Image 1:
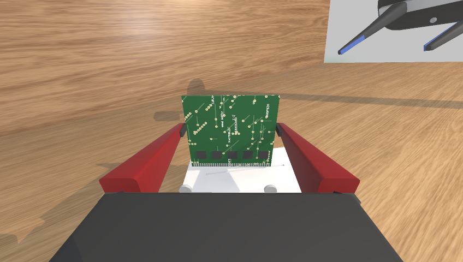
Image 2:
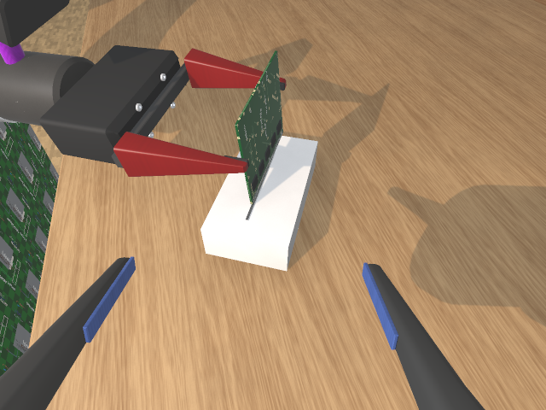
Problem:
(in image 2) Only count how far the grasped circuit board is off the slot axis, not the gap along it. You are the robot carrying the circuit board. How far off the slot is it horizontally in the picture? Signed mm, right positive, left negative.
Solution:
+4.3 mm
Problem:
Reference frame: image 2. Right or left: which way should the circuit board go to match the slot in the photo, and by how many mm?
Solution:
Left, 4.3 mm
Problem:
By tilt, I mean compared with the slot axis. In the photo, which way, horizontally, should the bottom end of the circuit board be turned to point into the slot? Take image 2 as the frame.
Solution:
Left
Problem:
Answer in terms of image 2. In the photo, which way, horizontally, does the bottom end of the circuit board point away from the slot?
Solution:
Right
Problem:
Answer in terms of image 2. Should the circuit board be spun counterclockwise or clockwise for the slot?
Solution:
Counterclockwise
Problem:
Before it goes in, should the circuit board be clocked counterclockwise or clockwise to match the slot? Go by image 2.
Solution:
counterclockwise
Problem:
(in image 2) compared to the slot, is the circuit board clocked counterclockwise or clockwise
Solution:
clockwise
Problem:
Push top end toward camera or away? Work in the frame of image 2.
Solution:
away
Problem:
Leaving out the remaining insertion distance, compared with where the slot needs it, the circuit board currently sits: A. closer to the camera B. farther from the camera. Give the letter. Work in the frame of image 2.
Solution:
B
